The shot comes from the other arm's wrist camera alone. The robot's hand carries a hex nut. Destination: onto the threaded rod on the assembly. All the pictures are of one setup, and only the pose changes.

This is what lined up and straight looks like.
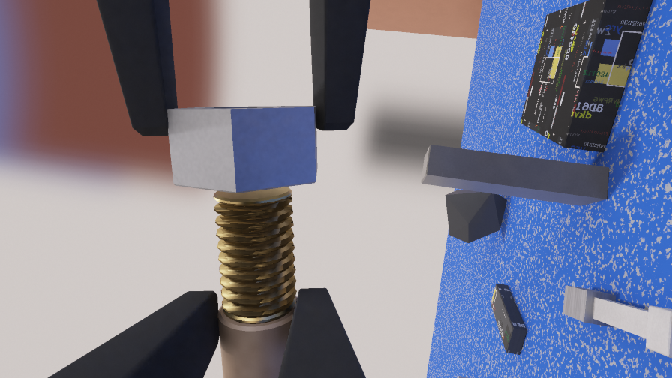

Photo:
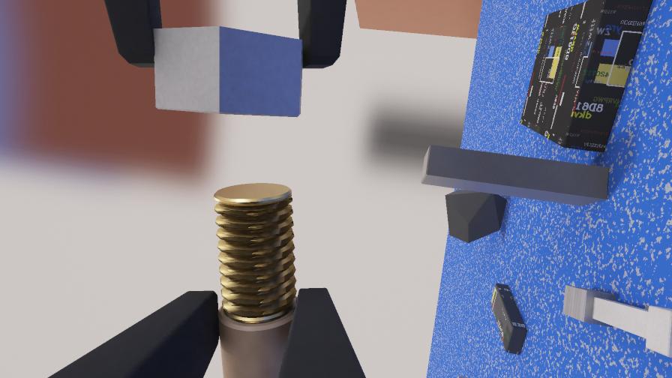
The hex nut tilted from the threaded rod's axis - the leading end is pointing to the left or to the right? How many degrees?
4 degrees left
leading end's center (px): (235, 112)
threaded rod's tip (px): (253, 190)

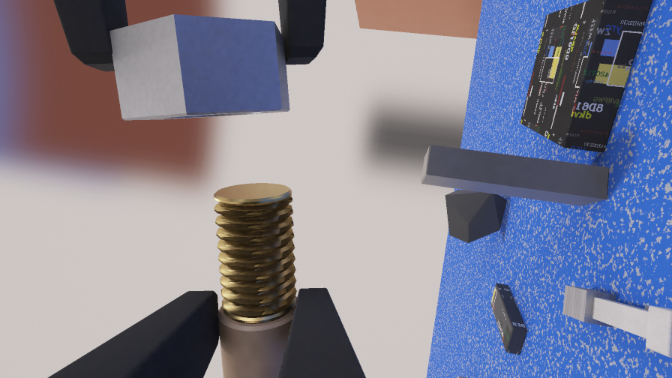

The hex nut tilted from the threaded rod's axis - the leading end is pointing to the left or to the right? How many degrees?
2 degrees right
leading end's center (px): (214, 115)
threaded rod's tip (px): (253, 190)

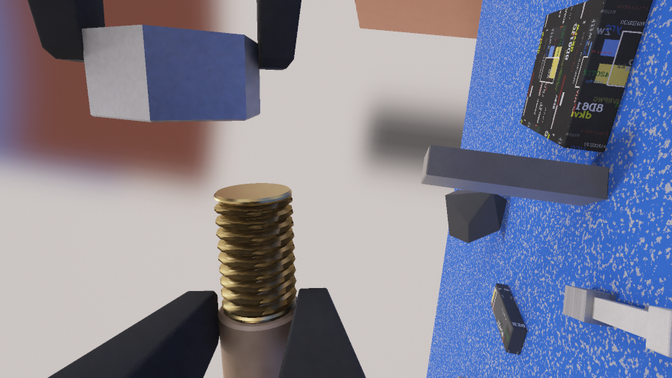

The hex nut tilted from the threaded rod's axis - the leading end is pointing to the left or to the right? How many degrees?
2 degrees left
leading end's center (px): (184, 115)
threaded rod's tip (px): (253, 190)

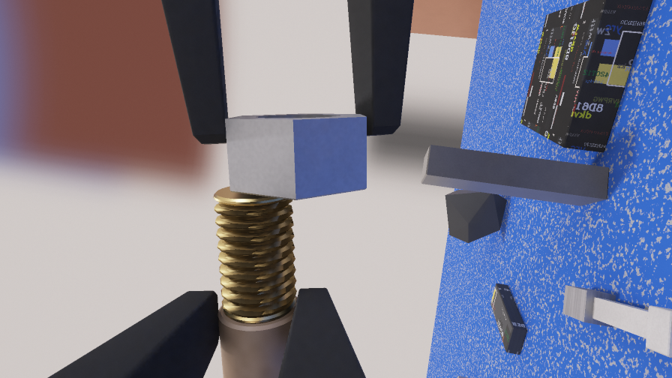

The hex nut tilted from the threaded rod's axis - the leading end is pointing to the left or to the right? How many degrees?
0 degrees
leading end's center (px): (301, 183)
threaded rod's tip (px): (253, 190)

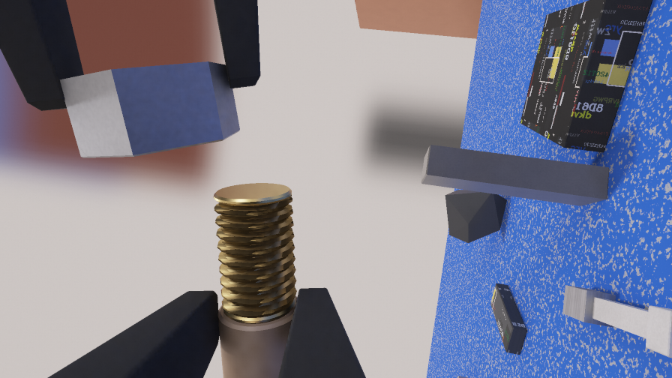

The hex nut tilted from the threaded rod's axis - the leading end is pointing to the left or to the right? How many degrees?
6 degrees right
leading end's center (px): (168, 143)
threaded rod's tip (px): (253, 190)

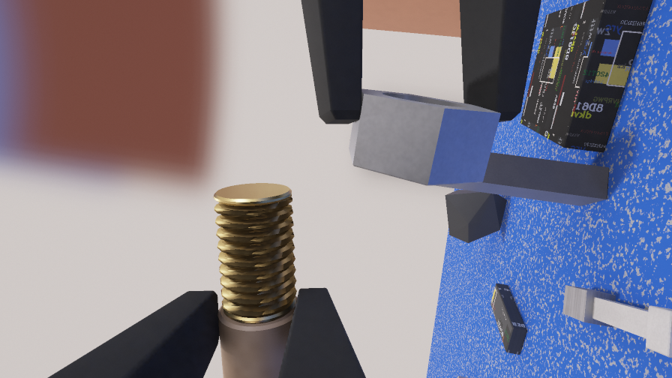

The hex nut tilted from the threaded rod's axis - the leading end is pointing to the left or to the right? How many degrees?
9 degrees left
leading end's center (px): (410, 165)
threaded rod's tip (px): (253, 190)

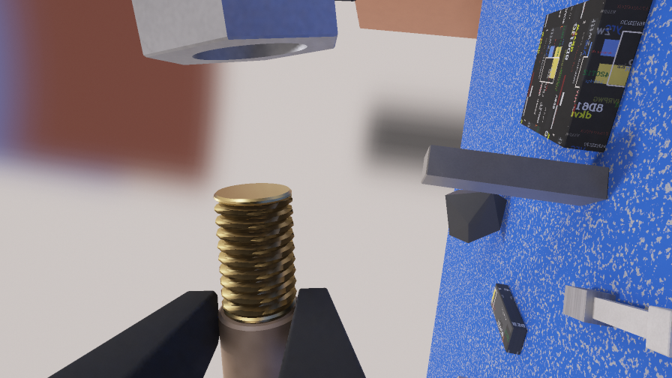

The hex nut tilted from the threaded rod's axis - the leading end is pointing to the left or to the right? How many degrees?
5 degrees right
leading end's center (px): (251, 52)
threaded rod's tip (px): (253, 190)
